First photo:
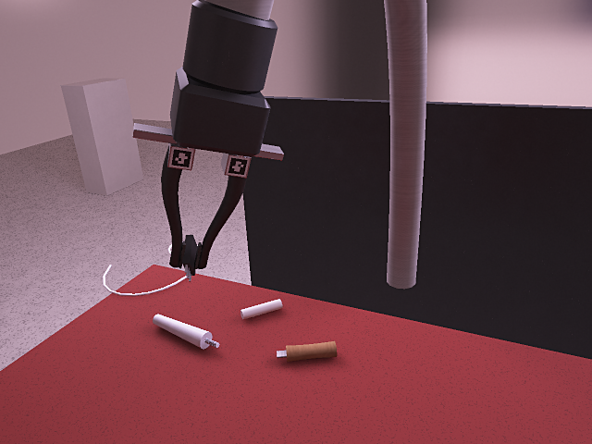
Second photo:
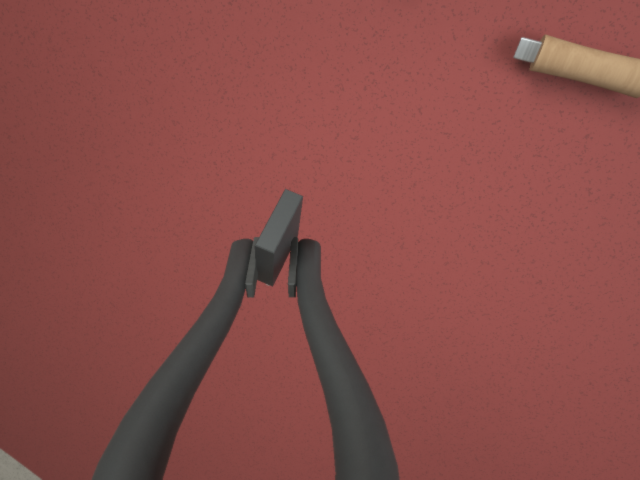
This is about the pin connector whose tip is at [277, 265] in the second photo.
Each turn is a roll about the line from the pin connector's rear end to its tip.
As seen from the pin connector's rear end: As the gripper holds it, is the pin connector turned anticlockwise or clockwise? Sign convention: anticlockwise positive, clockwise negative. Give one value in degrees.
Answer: -22.3

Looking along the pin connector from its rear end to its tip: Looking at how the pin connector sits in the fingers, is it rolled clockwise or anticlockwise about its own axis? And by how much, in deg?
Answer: 22.3 degrees clockwise

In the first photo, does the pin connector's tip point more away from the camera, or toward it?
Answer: toward

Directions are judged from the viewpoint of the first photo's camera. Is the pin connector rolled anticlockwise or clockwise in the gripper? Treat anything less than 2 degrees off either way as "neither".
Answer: anticlockwise

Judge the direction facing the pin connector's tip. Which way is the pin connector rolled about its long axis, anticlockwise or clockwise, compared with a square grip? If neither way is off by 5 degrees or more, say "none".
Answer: anticlockwise
